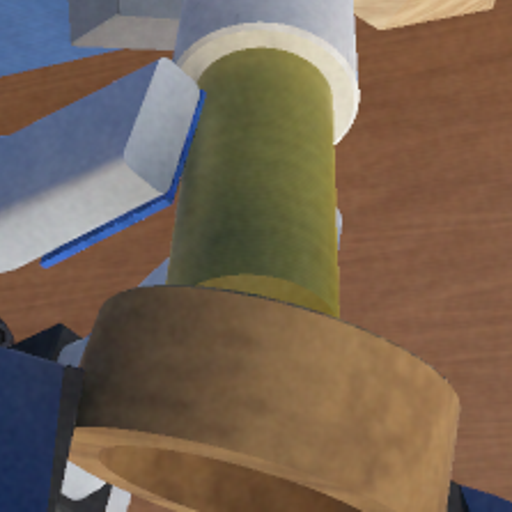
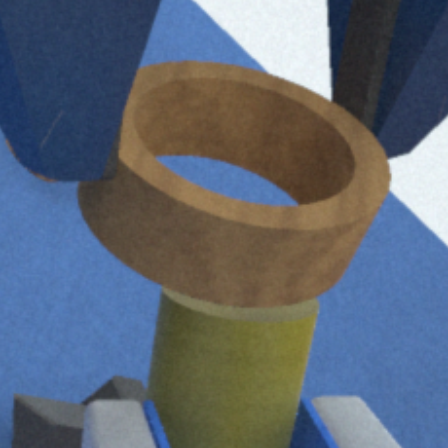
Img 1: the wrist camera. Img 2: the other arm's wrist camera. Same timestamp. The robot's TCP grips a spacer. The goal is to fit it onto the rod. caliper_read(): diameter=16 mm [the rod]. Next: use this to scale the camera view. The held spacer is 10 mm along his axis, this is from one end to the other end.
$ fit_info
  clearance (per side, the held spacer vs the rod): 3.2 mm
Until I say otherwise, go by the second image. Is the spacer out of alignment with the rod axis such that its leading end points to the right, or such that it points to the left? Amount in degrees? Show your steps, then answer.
Leading end at (211, 216)
10 mm back along its center line: (243, 137)
If it were straight, that would be at (226, 122)
The difference has a component of 19.1 px to the right
At about 10.18 px/mm, that's 19.1 / 10.18 = 1.9 mm
Its back end leans asin(1.9 / 10) = 11° that way, so its leading end points to the left
Final answer: Left, 11°
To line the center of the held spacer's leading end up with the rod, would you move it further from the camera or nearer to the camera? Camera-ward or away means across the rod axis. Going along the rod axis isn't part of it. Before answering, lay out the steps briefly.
The second image: leading end at (211, 216), rod at (239, 293)
The first image: leading end at (276, 363), rod at (249, 334)
Let g be the gap along the axis, d the offset away from the second image's camera, and s the offset to the right in the second image
s ≈ -4.1 mm
In the second image it looks 7.8 mm out along the axis: 0.95 g + 0.32 d + 0.01 s = 7.8
In the first image it looks 2.3 mm across the axis (right is positive): 0.9 d + 0.43 s = 2.3
Solving: g = 6.7 mm, d = 4.5 mm
Final answer: Nearer
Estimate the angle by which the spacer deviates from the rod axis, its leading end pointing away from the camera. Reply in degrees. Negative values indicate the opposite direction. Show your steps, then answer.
If it were straight, the spacer would be seen about 75° from end-on
It's seen about 56° from end-on
Its back end leans 75 - 56 = 19° nearer to the camera, so its leading end points further from the camera
Final answer: 19
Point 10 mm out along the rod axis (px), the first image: (243, 440)
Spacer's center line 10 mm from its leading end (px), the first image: (242, 498)
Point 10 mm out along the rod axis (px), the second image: (255, 201)
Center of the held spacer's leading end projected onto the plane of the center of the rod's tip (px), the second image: (201, 275)
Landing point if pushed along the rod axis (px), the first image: (278, 293)
